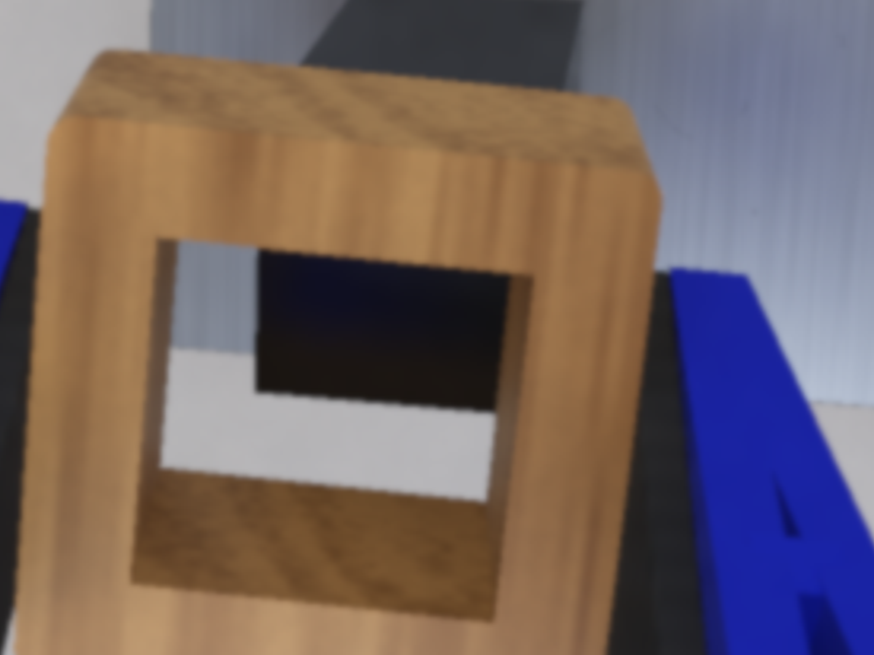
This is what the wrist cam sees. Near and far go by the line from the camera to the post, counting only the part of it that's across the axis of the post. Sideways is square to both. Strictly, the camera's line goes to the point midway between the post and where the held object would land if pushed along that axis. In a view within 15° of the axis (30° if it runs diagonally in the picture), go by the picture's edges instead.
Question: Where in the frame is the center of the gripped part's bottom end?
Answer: (337, 330)
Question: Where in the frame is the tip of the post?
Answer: (399, 268)
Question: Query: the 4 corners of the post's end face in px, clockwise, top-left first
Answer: (259, 118), (552, 138), (538, 418), (253, 393)
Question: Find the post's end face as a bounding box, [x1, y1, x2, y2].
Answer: [253, 118, 552, 418]
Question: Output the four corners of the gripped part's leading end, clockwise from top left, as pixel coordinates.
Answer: (90, 44), (637, 98), (574, 603), (55, 548)
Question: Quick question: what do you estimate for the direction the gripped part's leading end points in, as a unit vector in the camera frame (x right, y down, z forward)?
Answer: [0.06, -0.22, 0.97]
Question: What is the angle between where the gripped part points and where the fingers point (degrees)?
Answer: 19
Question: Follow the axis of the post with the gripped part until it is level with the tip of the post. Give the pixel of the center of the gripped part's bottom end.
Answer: (349, 304)
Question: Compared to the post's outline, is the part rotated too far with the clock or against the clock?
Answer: with
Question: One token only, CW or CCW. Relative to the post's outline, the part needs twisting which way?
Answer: CCW
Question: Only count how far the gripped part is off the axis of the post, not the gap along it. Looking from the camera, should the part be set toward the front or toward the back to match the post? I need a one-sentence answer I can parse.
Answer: It should be set toward the front.
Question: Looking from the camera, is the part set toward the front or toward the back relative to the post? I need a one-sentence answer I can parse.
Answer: It is set toward the back.
